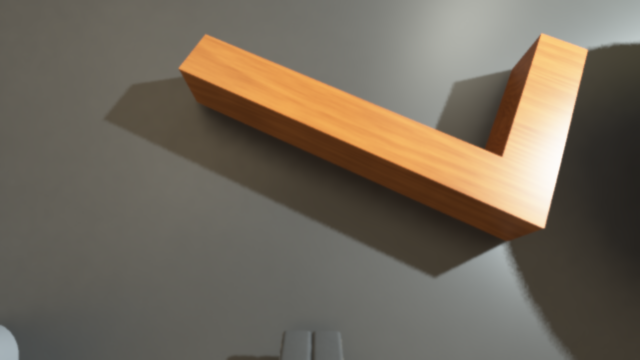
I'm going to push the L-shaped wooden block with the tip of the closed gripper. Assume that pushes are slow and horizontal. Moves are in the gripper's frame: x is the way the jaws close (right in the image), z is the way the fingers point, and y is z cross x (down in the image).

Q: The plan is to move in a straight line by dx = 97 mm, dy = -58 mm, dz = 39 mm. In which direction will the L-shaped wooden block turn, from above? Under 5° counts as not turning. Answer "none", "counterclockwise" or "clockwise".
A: counterclockwise

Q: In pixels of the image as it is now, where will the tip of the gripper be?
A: [550, 158]

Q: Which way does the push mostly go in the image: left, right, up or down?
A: right

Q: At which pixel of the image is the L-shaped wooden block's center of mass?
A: [409, 129]
